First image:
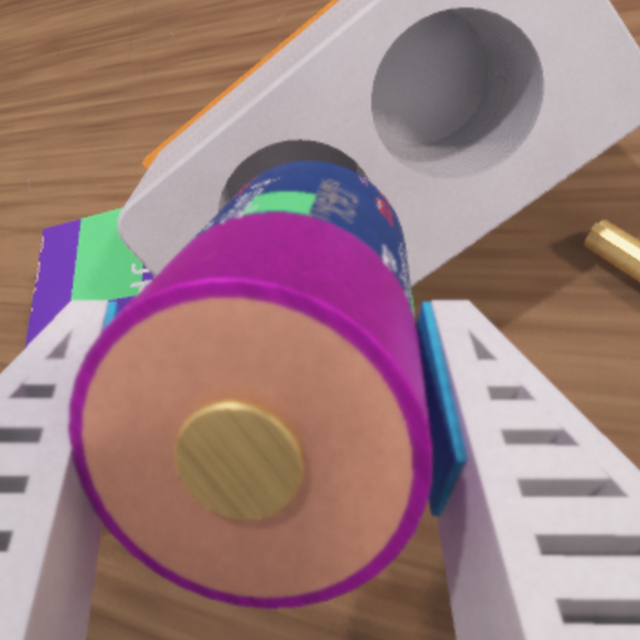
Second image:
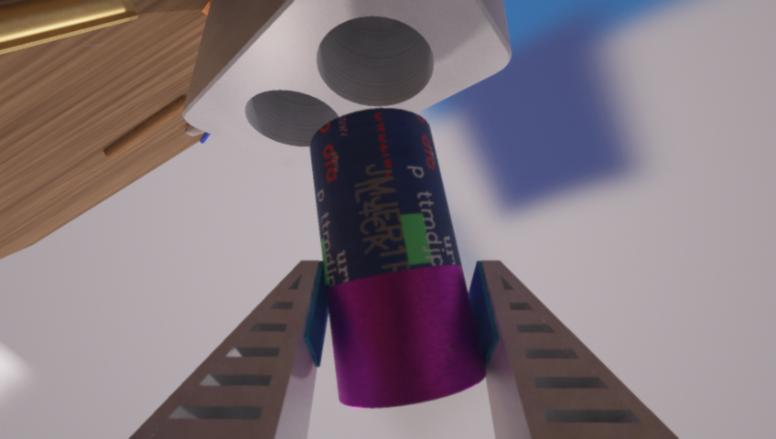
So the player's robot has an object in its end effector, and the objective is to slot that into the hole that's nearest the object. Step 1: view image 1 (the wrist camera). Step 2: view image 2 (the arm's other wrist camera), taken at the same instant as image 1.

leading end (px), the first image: (309, 252)
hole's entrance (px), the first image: (297, 218)
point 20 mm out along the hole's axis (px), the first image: (303, 253)
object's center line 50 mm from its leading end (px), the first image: (261, 394)
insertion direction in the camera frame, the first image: [0.02, -0.31, 0.95]
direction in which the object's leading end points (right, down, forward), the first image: [0.19, -0.24, 0.95]
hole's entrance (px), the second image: (375, 68)
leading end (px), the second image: (371, 143)
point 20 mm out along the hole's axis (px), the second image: (374, 126)
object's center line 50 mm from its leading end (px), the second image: (403, 333)
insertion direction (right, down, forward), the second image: [0.00, -0.94, 0.34]
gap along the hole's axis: 24.0 mm
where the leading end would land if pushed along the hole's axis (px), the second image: (373, 73)
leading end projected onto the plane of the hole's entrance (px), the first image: (301, 210)
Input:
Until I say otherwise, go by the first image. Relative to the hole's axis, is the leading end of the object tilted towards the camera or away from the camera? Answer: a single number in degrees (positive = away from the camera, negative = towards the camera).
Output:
6
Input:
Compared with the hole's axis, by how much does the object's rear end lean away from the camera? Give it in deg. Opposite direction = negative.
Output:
-6
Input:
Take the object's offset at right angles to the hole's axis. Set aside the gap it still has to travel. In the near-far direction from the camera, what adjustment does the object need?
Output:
Move it farther from the camera.
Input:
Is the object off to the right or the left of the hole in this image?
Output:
The right
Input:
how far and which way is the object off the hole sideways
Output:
1.2 mm right
